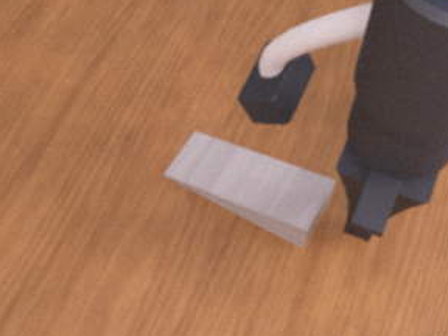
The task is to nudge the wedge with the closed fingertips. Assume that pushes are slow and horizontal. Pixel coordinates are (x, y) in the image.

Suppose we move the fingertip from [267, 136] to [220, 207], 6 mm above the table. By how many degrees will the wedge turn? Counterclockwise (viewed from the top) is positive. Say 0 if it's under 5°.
53
